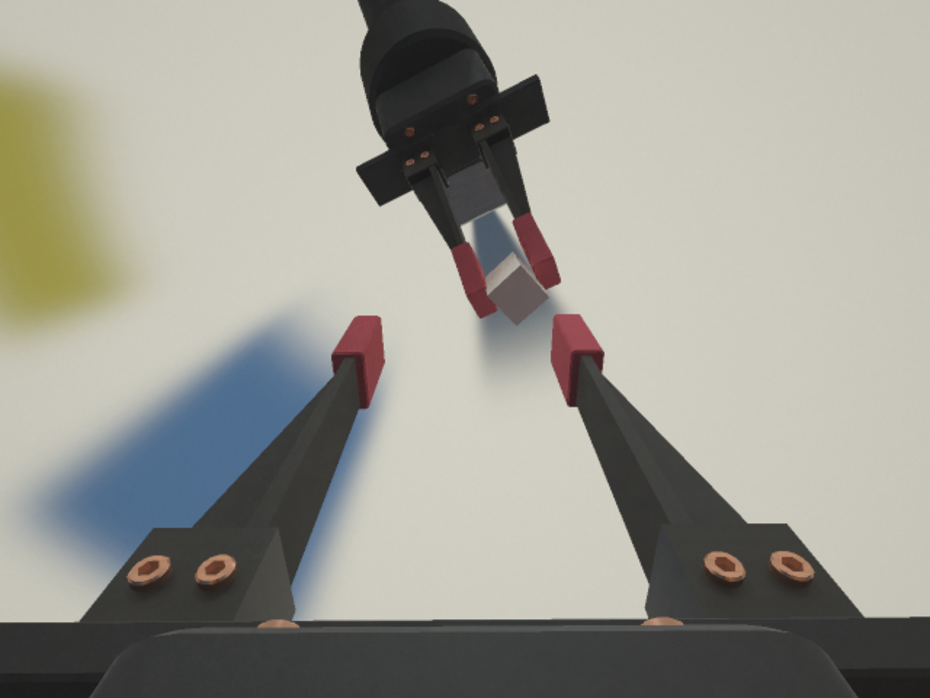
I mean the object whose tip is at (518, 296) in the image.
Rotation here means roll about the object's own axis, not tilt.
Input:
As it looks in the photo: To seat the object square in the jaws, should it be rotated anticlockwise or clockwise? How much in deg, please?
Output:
Clockwise, 19 deg
